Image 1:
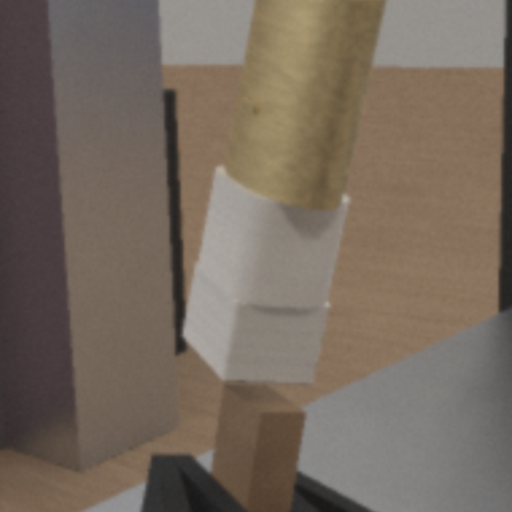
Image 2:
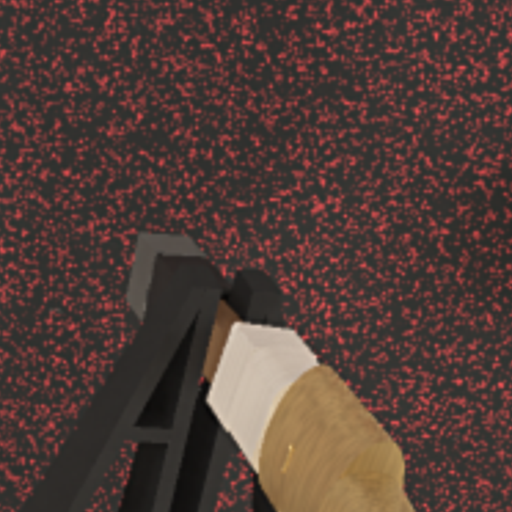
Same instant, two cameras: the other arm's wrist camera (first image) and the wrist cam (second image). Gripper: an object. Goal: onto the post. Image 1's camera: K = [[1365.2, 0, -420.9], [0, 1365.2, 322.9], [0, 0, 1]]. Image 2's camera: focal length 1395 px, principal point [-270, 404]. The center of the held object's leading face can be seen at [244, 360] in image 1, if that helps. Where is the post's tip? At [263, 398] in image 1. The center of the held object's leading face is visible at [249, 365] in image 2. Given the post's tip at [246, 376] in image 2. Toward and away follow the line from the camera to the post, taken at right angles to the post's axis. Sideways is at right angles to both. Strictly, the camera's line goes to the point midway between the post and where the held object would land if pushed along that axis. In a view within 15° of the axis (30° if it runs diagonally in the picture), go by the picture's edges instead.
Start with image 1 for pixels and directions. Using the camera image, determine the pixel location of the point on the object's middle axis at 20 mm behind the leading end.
[283, 164]
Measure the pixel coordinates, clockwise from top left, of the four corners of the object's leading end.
[180, 336], [264, 339], [314, 386], [221, 382]
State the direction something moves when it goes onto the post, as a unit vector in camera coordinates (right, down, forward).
[0.00, 0.96, 0.29]
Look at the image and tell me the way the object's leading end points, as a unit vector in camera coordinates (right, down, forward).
[-0.01, 0.93, 0.36]
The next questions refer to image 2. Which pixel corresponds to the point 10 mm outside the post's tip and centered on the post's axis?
[271, 406]
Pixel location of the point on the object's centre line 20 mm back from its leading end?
[303, 439]
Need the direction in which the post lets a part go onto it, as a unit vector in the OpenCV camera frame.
[0.01, -0.41, 0.91]
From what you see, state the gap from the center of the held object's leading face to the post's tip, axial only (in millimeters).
3
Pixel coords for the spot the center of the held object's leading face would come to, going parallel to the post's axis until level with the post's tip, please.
[242, 357]
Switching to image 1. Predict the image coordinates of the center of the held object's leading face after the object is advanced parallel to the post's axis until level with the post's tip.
[239, 388]
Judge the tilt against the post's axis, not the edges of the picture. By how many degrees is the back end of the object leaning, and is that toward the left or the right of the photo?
2°, toward the right.
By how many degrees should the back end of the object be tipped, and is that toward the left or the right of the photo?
2°, toward the left.
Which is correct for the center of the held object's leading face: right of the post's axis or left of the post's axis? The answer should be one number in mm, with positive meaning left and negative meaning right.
2
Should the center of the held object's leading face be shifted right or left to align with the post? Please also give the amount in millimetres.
2 mm right
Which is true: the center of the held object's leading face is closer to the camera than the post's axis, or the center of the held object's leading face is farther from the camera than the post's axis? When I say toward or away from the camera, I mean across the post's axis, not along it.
farther
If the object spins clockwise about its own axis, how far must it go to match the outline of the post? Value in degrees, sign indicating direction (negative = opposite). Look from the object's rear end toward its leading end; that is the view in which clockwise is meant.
-5
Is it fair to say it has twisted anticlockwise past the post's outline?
No
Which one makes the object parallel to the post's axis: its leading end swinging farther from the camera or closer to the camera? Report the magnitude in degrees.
3° closer
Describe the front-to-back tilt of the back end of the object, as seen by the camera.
Leaning toward the camera
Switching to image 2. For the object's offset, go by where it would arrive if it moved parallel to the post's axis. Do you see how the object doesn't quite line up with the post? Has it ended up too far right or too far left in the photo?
It's ended up too far left.
